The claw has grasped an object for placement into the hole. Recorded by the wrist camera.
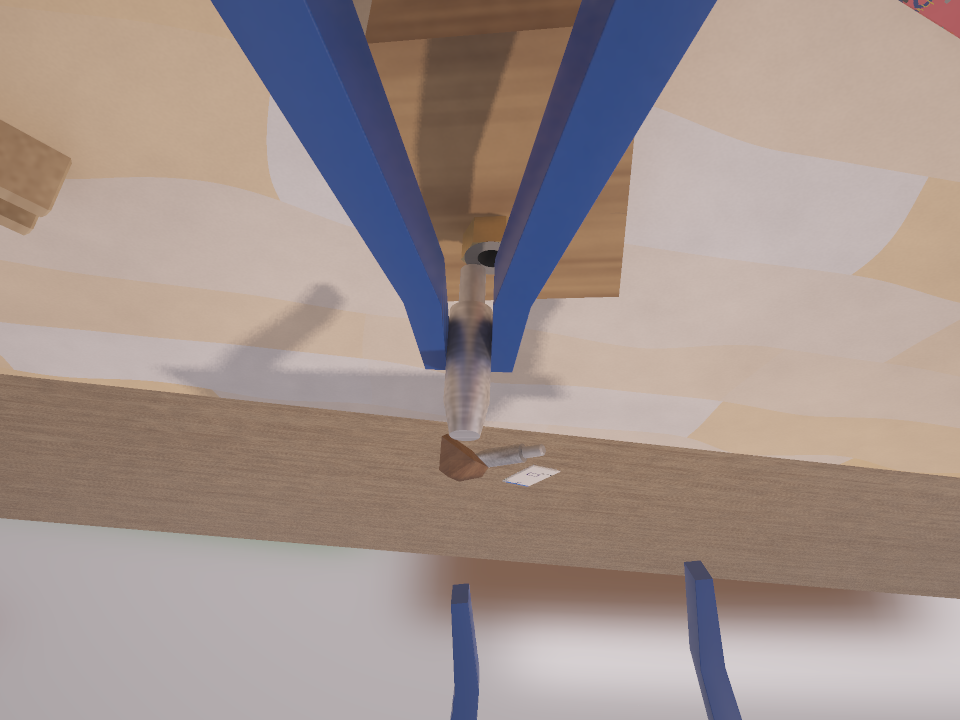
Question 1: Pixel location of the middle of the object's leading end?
[473, 268]

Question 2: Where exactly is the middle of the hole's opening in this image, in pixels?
[492, 258]

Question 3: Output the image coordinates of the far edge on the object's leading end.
[473, 273]

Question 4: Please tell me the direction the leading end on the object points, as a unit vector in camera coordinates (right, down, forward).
[0.04, -0.89, 0.46]

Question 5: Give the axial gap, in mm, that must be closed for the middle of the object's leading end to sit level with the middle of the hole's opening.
1 mm

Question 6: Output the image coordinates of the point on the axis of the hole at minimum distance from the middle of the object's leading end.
[491, 264]

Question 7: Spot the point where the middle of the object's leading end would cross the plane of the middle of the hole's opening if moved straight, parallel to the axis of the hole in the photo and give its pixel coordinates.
[473, 262]

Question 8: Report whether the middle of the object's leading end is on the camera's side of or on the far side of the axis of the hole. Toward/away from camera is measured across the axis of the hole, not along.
far side

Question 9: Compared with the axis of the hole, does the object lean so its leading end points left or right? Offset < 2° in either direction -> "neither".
neither

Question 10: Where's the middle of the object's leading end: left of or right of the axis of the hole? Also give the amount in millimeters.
left, 4 mm

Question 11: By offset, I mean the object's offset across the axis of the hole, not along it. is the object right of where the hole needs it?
no

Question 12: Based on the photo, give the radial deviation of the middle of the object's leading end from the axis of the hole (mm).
4 mm
